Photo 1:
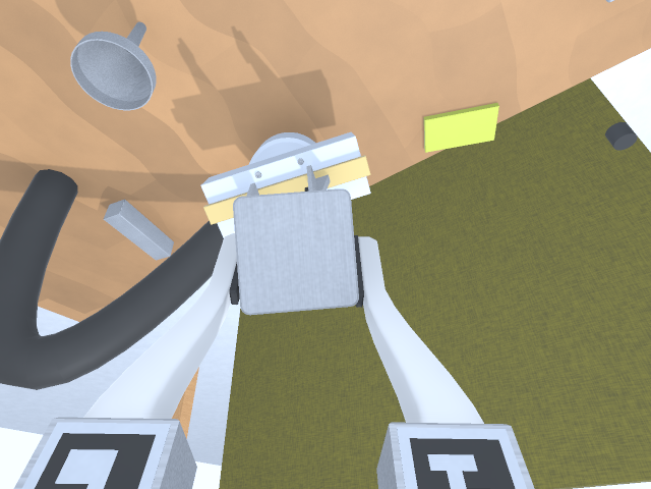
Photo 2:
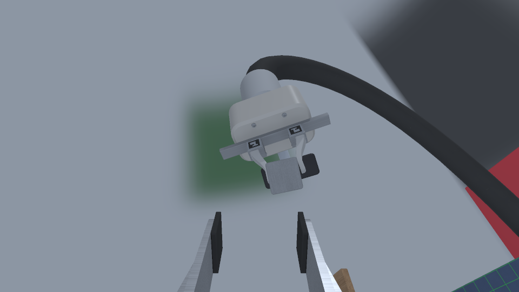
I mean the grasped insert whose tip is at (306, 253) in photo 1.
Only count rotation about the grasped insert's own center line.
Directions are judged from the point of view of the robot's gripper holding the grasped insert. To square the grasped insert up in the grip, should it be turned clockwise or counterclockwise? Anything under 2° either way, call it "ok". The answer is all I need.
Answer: clockwise
